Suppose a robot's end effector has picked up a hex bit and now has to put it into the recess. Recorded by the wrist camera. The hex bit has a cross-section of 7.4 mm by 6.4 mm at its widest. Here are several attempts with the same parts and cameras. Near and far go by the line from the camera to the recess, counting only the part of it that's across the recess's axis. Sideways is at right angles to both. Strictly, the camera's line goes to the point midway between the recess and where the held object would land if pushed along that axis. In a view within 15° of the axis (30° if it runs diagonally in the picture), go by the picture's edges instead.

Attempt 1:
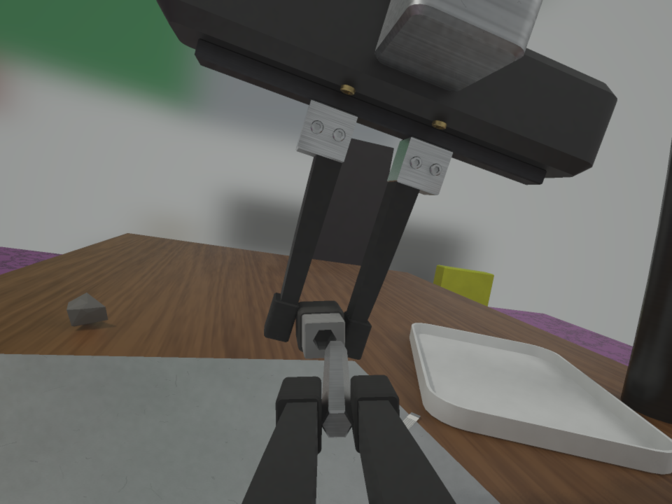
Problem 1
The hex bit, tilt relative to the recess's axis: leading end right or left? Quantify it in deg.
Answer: right, 8 degrees

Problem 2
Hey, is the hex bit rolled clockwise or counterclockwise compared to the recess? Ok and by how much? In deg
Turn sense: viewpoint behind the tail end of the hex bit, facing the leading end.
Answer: counterclockwise, 1 degree

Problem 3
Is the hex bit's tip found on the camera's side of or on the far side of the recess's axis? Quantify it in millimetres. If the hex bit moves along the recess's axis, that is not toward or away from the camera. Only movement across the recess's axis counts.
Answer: far side, 3.6 mm
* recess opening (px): [324, 340]
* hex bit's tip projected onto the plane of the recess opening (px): [334, 346]

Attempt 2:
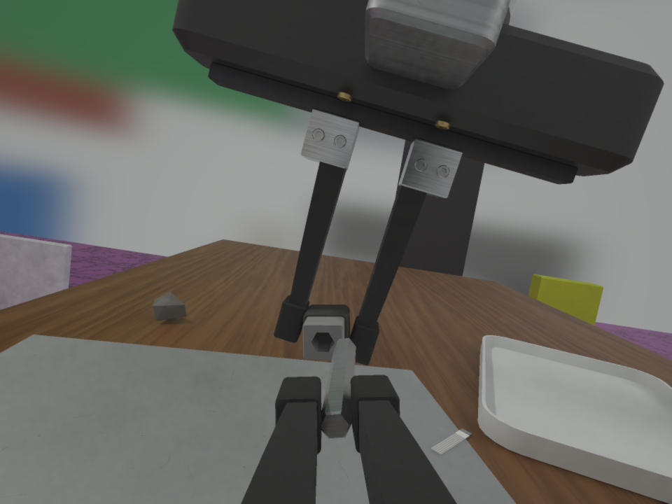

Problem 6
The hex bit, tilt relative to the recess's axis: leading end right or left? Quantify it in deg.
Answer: left, 1 degree

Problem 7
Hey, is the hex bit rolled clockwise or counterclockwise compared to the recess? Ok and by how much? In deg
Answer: counterclockwise, 7 degrees

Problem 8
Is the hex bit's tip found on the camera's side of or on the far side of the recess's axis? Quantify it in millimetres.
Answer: camera's side, 1.8 mm
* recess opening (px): [322, 342]
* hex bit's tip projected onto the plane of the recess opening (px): [345, 342]

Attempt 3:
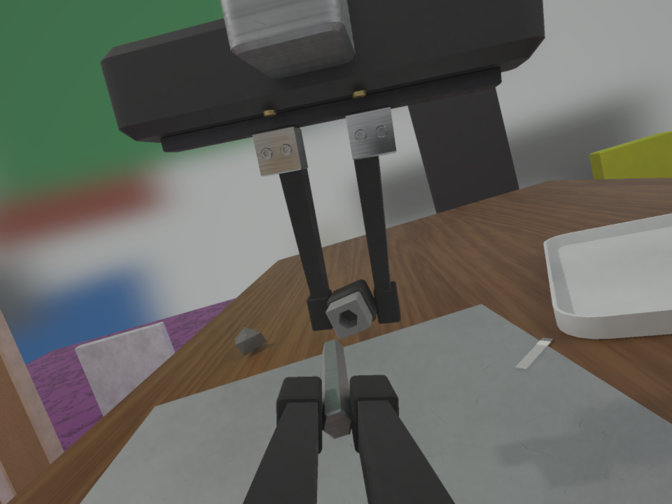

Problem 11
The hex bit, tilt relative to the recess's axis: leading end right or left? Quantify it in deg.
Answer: left, 9 degrees

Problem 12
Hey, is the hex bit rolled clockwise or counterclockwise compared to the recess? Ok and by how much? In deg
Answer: clockwise, 8 degrees

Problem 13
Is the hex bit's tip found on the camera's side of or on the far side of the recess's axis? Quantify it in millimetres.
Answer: far side, 2.4 mm
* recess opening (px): [348, 319]
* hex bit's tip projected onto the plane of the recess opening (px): [342, 323]

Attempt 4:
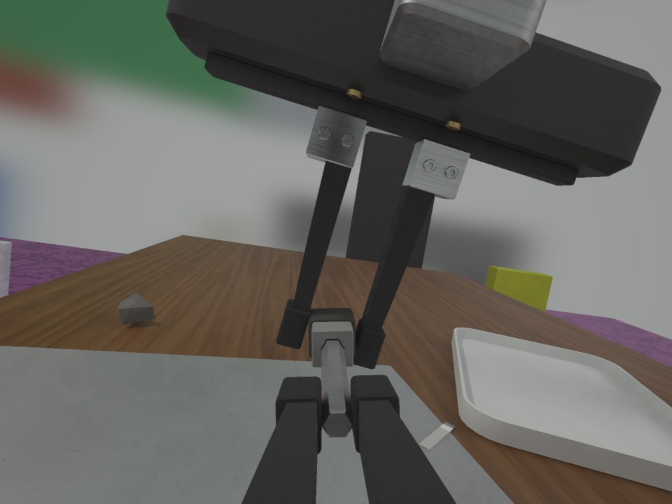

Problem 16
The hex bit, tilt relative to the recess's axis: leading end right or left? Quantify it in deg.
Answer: 0 degrees

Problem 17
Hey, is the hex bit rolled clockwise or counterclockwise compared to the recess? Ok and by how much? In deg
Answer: 0 degrees

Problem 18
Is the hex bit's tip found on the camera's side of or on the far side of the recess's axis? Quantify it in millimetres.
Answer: 0.0 mm
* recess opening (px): [332, 349]
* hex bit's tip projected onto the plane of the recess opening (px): [332, 349]

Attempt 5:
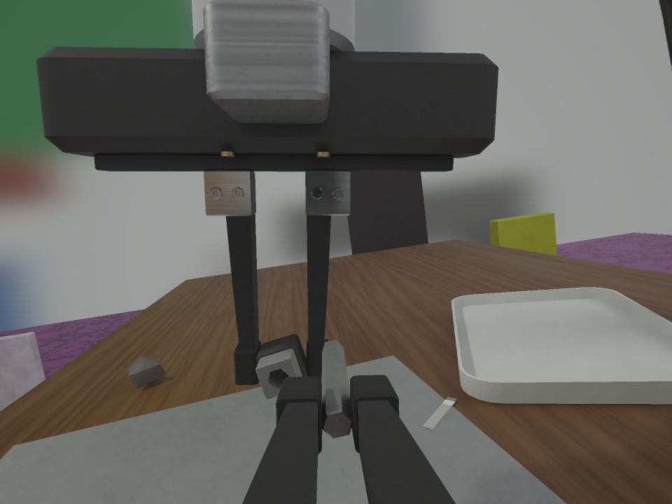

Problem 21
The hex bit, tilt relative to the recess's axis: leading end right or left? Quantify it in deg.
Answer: 0 degrees

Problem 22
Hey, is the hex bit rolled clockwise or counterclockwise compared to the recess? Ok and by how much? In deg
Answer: clockwise, 3 degrees

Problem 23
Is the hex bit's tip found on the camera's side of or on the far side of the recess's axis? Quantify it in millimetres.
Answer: camera's side, 18.2 mm
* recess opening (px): [278, 379]
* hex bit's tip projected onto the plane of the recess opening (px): [331, 336]

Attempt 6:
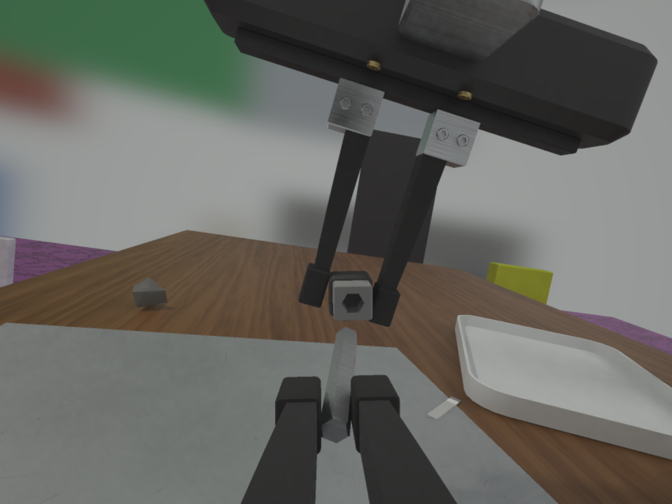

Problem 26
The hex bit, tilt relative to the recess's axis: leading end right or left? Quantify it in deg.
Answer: right, 8 degrees

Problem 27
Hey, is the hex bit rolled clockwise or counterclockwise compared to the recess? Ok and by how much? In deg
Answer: clockwise, 23 degrees

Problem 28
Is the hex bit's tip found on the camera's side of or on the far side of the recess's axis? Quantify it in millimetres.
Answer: far side, 7.3 mm
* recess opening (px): [353, 303]
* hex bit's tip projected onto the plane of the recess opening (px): [344, 325]

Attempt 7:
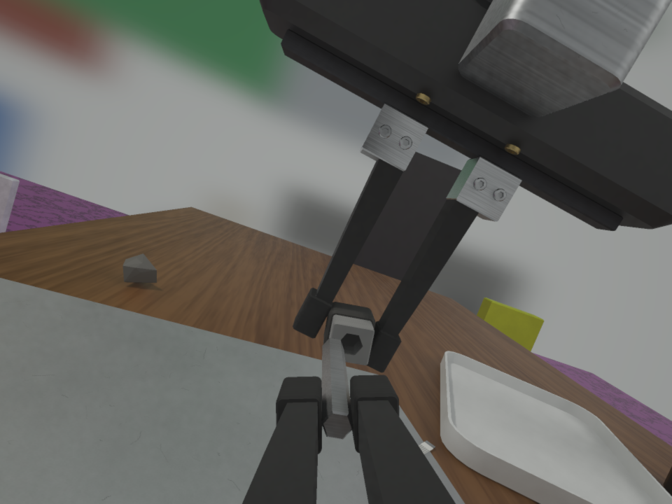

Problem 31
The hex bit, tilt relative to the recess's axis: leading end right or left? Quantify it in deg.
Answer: left, 1 degree

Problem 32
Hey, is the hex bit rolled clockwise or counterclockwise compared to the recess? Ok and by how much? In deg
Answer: clockwise, 1 degree

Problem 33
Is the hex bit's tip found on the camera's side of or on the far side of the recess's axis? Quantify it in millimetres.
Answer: far side, 0.4 mm
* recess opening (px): [350, 344]
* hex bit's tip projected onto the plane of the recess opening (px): [333, 347]

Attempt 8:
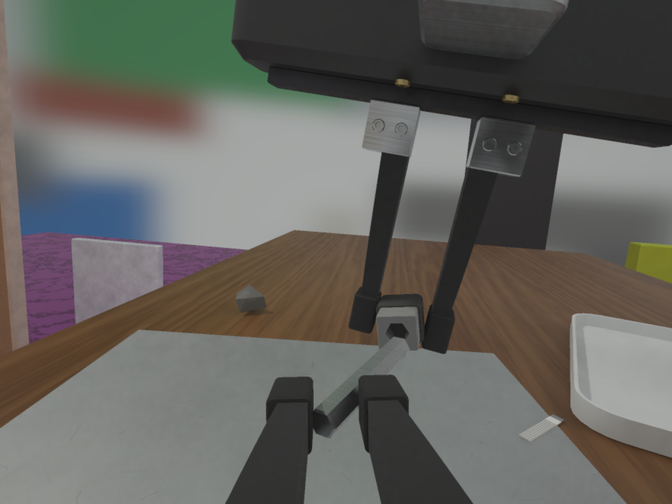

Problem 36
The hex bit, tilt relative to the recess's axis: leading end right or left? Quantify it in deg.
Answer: right, 16 degrees

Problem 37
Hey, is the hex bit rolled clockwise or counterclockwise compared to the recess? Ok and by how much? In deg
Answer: clockwise, 5 degrees

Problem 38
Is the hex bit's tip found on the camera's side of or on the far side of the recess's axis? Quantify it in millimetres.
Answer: 0.0 mm
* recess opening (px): [397, 333]
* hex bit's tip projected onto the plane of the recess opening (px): [402, 334]
